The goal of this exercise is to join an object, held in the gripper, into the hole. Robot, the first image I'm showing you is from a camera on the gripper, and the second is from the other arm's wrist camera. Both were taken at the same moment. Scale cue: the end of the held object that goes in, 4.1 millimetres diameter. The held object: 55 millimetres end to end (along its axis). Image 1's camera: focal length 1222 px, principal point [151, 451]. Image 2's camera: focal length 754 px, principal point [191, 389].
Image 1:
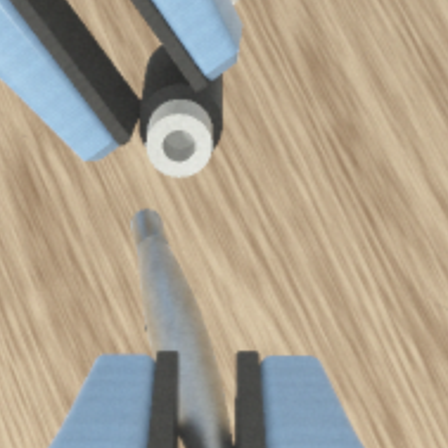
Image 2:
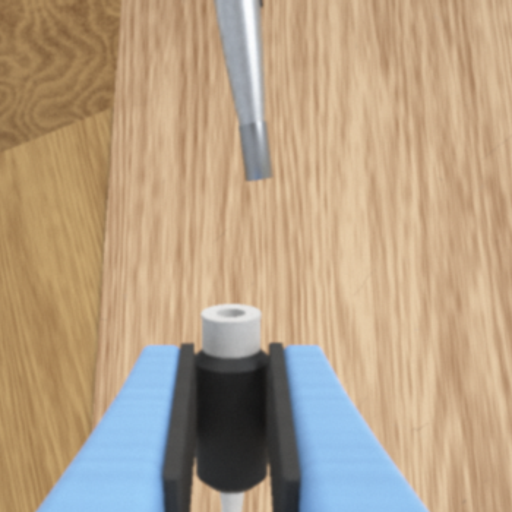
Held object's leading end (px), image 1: [146, 223]
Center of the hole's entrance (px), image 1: [179, 146]
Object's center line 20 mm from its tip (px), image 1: [167, 300]
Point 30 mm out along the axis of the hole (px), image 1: [172, 243]
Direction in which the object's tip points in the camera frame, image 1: [-0.13, -0.59, 0.80]
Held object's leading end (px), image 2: [259, 179]
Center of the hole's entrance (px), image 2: [231, 312]
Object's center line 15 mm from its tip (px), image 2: [245, 68]
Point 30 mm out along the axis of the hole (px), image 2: [230, 107]
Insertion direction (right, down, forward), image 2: [0.03, 0.92, 0.39]
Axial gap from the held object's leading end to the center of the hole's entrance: 20.2 mm
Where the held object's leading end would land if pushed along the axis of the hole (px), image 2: [258, 313]
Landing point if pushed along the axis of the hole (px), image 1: [152, 159]

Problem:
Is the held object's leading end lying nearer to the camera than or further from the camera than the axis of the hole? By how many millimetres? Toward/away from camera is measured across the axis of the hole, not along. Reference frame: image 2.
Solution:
0.5 mm nearer

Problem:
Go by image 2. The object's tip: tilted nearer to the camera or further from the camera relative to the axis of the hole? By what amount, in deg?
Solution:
6 degrees nearer

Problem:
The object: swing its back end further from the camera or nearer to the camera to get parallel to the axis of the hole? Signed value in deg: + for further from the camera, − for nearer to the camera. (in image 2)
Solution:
-6

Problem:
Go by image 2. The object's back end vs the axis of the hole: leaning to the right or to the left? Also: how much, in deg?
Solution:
8 degrees left

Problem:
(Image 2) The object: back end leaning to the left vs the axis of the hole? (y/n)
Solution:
Yes

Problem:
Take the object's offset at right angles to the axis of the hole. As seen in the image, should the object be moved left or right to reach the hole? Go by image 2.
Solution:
Left
